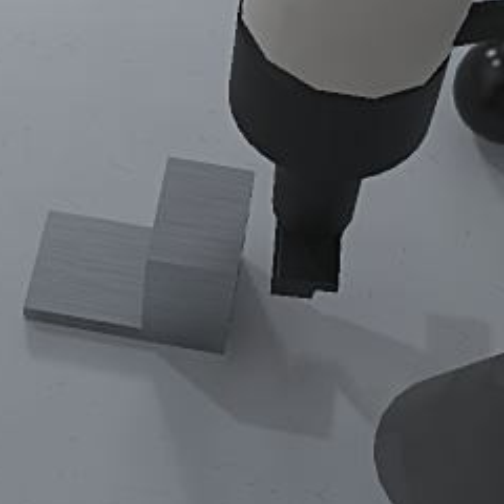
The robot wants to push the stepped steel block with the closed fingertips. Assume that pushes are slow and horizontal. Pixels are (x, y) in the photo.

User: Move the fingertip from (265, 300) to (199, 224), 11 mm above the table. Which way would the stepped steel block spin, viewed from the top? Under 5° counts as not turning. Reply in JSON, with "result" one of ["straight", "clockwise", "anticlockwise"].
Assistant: {"result": "anticlockwise"}
